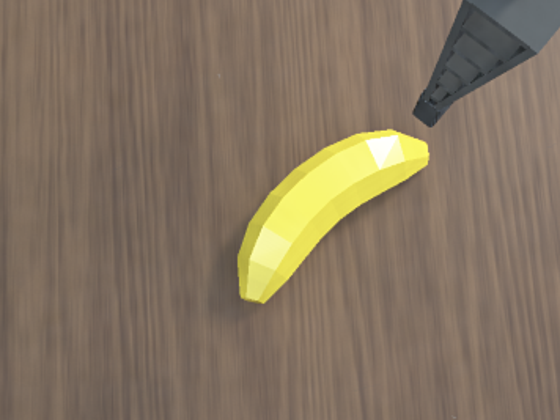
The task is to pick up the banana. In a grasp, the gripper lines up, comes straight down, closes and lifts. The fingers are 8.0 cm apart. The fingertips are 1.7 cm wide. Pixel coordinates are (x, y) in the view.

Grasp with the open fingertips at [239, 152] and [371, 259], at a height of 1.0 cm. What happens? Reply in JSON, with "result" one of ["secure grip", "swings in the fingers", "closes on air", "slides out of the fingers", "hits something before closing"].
{"result": "secure grip"}
